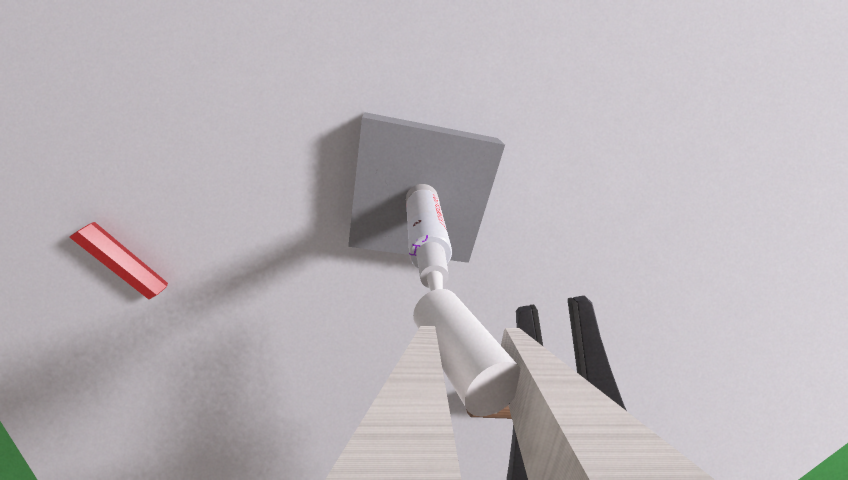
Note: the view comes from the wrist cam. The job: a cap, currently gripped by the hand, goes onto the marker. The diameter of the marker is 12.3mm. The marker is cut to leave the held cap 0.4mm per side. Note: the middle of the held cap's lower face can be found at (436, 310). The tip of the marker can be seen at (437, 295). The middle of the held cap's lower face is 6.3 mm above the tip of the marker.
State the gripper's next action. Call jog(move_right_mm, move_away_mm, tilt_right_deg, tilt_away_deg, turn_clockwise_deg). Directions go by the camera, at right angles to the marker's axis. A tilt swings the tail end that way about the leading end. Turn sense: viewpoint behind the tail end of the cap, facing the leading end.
jog(1.2, -1.0, -18, 4, 0)
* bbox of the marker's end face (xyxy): [432, 291, 442, 299]
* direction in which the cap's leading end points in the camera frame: [-0.37, -0.36, 0.86]
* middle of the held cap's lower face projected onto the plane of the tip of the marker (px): (434, 298)
